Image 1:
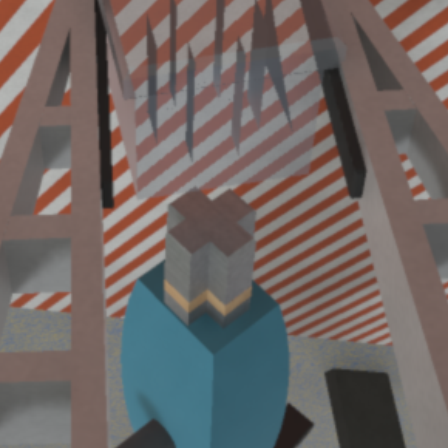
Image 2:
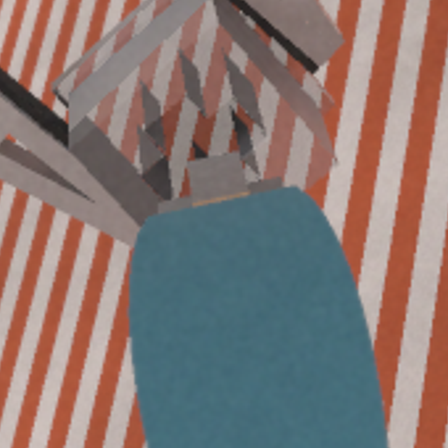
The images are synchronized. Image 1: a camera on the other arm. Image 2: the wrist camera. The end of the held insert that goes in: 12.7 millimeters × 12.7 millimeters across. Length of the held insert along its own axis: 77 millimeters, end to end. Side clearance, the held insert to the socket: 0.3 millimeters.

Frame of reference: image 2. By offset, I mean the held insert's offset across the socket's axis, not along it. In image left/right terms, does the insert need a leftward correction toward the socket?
Yes

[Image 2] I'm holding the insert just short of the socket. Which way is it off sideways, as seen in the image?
Right.

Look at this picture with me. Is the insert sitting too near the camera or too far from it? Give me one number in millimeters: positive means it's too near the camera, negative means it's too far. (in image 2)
+1.5 mm

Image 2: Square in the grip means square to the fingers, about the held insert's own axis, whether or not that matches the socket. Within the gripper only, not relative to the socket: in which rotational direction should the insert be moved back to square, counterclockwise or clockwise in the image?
Clockwise

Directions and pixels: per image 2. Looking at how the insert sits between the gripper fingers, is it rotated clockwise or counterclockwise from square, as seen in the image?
Counterclockwise

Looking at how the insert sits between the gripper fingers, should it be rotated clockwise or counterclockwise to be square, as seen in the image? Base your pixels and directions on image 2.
Clockwise

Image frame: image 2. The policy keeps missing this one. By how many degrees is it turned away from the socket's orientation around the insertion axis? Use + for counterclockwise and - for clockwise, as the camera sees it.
-29°

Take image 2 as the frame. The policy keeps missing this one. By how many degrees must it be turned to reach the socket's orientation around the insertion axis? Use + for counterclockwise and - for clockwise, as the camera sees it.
29°

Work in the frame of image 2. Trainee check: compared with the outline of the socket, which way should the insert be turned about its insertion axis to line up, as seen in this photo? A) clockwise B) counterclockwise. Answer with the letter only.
B
